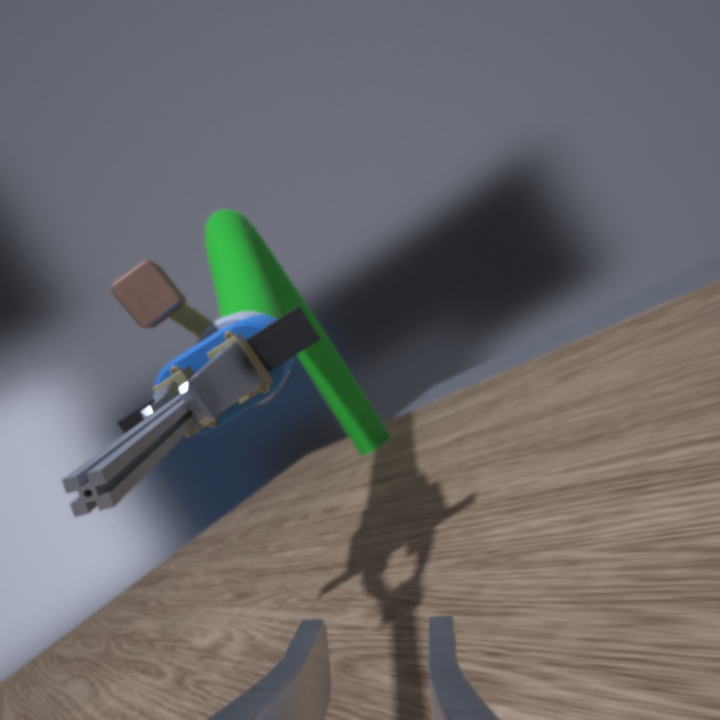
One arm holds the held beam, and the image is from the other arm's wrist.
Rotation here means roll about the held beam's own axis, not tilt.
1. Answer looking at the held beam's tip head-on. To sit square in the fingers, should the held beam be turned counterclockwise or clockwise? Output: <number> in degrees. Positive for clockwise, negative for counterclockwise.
-18
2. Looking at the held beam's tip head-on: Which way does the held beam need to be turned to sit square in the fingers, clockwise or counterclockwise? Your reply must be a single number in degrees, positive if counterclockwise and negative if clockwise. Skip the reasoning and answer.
18
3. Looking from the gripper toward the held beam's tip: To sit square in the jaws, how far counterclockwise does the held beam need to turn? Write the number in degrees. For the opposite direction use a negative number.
-18
